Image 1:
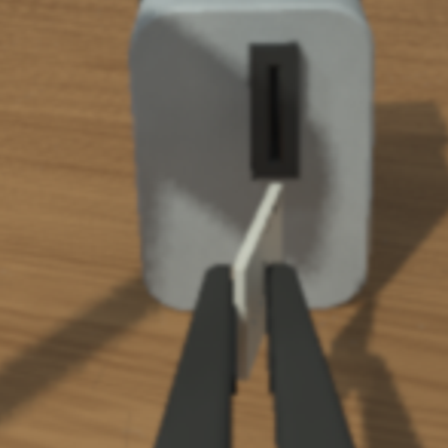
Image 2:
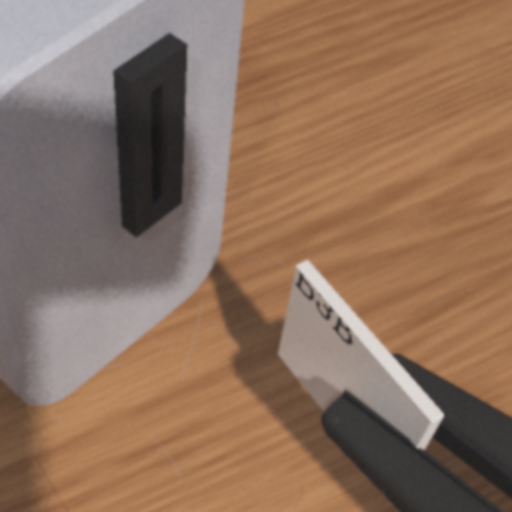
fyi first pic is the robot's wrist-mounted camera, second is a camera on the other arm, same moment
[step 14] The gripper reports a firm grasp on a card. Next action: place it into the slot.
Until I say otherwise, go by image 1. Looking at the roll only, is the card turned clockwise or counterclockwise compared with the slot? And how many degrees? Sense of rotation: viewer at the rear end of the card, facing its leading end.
0°
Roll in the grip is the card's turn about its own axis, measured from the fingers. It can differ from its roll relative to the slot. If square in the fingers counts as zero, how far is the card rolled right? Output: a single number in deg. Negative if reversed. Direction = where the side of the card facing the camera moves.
0
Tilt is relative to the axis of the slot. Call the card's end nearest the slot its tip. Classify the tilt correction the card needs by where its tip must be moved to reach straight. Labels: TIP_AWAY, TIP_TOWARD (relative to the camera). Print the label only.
TIP_TOWARD
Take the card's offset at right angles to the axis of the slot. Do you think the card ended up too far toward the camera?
No
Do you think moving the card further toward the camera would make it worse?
No
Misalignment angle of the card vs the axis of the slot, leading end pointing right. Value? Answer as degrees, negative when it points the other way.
+14
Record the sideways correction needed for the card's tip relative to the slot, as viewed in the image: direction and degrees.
Left, 14°
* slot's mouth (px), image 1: (274, 115)
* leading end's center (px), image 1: (277, 235)
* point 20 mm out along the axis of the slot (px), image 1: (278, 154)
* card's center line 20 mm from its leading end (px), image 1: (255, 288)
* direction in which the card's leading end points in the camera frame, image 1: [0.22, -0.32, 0.92]
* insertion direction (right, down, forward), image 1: [-0.02, -0.34, 0.94]
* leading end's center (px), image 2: (291, 309)
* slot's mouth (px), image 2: (159, 150)
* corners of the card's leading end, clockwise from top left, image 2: (295, 265), (306, 259), (287, 348), (277, 353)
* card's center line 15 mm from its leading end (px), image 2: (346, 375)
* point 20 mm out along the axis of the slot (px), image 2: (249, 215)
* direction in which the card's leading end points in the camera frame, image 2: [-0.49, -0.75, 0.43]
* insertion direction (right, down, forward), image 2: [-0.69, -0.63, 0.36]
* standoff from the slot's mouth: 31.5 mm
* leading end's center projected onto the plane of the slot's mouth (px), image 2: (156, 207)
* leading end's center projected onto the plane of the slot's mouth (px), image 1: (272, 165)
